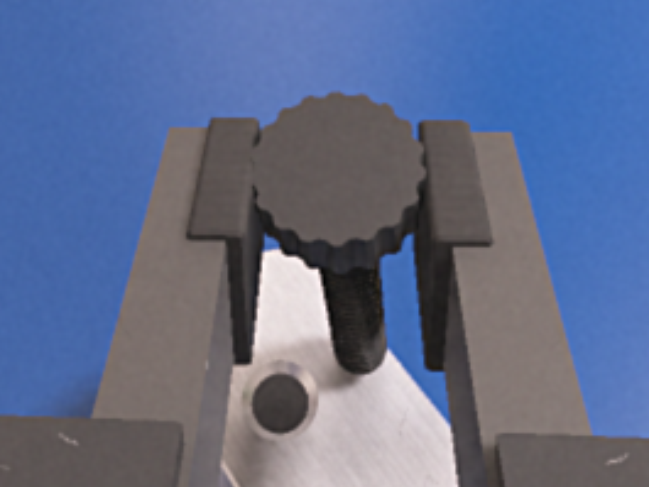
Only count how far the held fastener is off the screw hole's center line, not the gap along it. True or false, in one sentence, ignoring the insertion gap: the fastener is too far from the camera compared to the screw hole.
True, it is too far from the camera.

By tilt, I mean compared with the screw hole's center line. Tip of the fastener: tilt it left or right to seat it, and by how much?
Left by 4°

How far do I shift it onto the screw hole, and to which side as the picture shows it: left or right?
14.6 mm to the left

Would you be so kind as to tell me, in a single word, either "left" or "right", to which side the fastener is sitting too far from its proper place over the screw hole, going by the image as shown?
right

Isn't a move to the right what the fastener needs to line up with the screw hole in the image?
No
